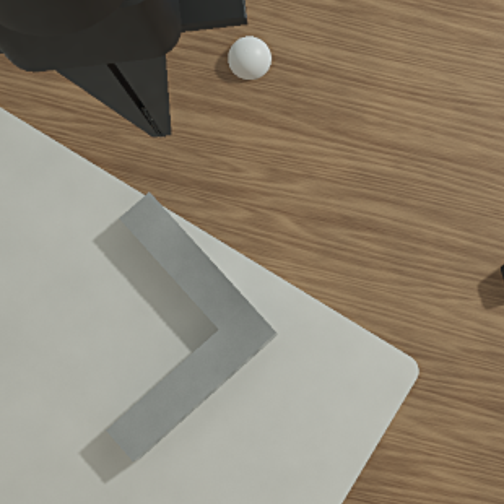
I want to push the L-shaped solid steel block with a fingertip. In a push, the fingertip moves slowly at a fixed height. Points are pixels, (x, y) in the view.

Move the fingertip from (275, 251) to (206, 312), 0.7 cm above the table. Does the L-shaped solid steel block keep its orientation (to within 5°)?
Yes
